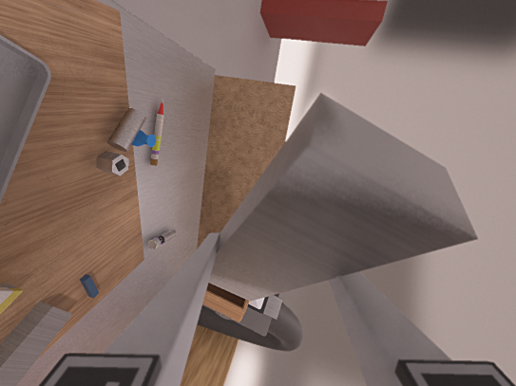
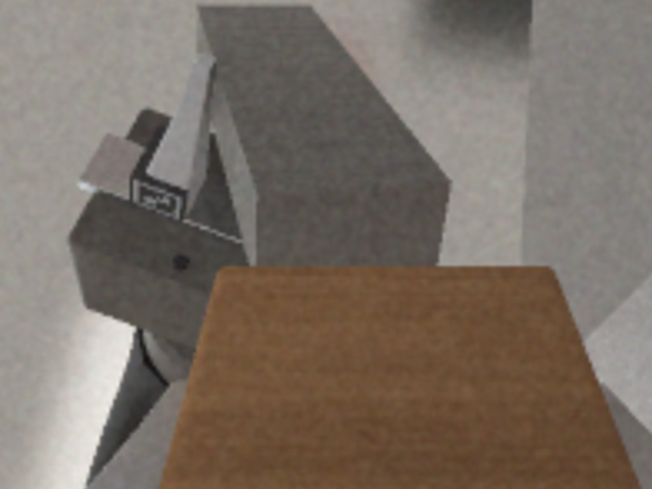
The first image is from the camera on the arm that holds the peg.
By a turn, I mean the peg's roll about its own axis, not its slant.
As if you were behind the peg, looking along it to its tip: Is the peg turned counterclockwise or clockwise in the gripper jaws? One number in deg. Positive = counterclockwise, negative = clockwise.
-17
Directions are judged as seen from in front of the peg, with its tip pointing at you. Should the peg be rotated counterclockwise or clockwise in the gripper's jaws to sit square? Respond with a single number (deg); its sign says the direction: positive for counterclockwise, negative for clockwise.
-17
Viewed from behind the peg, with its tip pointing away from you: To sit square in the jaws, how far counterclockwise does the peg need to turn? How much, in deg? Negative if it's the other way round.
17
